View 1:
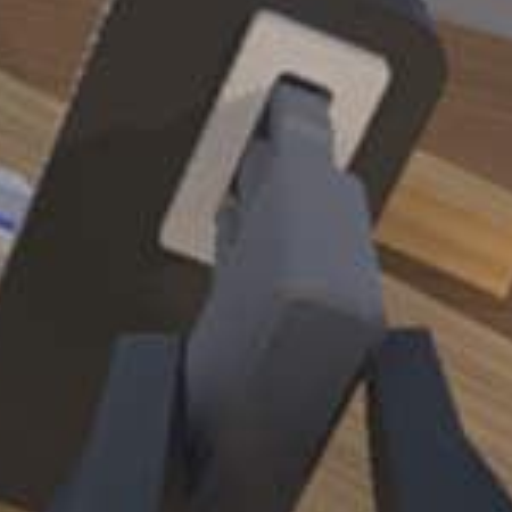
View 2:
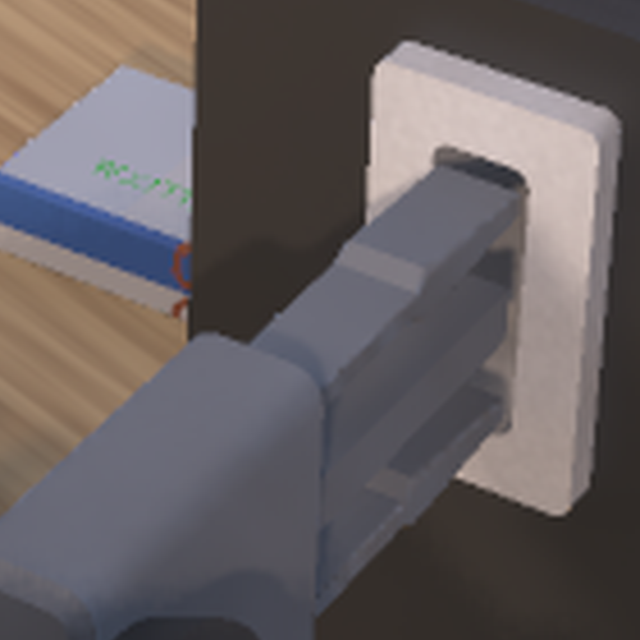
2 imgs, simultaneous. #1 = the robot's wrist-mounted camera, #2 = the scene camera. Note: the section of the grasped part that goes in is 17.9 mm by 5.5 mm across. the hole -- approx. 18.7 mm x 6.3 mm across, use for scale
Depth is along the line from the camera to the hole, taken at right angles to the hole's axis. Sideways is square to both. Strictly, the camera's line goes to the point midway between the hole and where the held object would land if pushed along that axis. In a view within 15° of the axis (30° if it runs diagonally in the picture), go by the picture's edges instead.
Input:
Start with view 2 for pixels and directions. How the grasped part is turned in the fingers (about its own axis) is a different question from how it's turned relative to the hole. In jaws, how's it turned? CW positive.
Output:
+24°

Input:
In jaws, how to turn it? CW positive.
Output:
-24°

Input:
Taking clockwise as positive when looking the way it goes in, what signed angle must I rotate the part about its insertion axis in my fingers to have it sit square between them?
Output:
-24°
